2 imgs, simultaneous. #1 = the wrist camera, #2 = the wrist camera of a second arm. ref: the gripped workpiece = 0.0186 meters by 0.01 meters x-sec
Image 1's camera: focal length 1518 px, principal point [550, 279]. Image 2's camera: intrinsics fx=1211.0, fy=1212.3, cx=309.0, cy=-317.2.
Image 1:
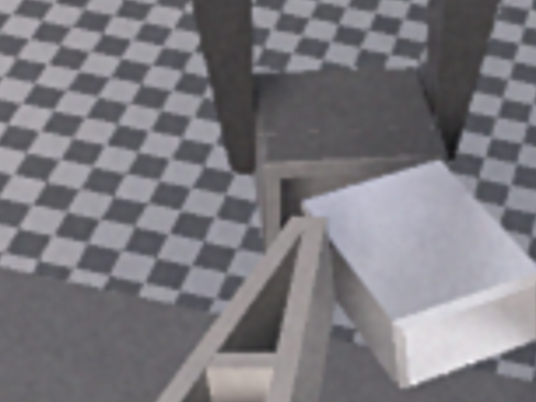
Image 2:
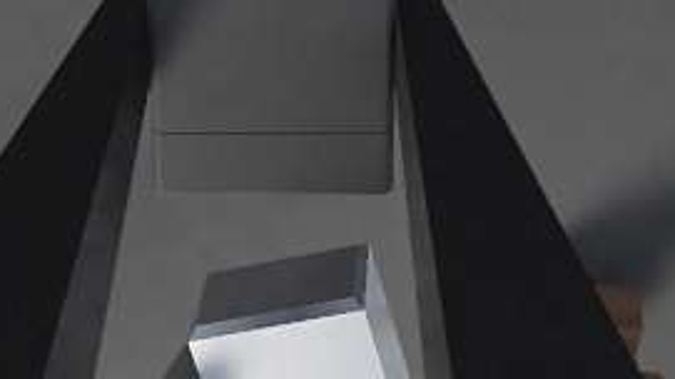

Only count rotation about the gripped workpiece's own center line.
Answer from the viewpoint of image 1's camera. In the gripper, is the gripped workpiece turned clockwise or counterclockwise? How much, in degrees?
0°
